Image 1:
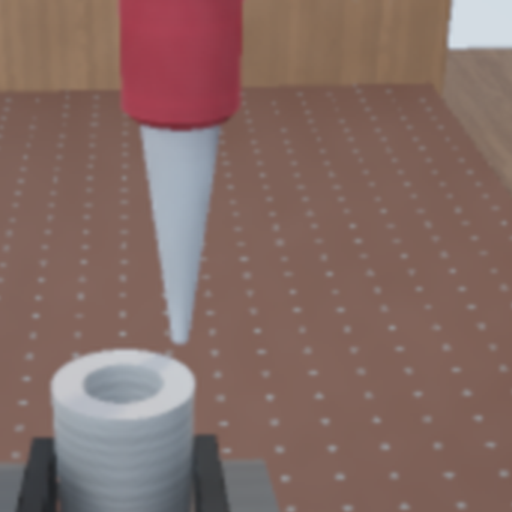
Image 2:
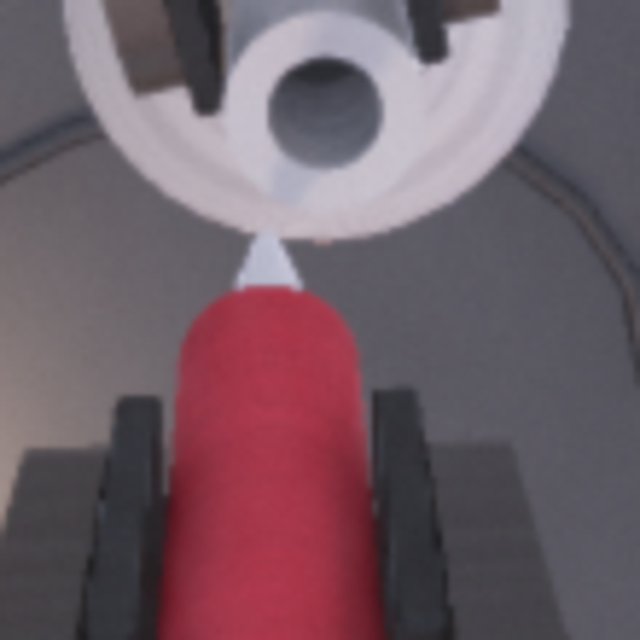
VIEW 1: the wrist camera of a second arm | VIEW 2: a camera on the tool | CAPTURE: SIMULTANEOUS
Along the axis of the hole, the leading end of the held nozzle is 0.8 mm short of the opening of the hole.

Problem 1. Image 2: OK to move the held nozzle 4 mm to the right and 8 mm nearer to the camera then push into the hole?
Yes. It's already straight, so go ahead.
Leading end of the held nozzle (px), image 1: (180, 339)
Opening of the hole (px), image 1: (122, 383)
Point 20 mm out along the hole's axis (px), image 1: (117, 178)
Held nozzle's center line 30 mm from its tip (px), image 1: (180, 24)
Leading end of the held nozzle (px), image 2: (267, 240)
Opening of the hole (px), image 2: (325, 113)
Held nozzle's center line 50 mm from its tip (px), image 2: (270, 575)
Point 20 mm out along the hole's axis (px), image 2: (332, 207)
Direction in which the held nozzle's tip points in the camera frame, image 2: [0.00, -0.43, 0.90]
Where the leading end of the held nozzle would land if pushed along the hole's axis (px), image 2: (267, 236)
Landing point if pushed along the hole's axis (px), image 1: (180, 346)
